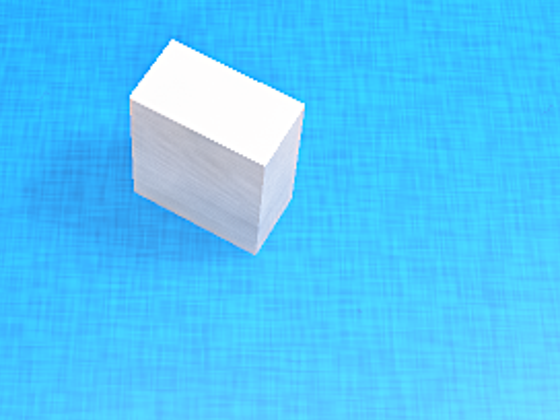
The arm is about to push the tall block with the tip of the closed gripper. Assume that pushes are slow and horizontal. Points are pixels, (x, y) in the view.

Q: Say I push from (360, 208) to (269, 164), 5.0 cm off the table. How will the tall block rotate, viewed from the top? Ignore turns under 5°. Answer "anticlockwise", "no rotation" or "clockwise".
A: no rotation
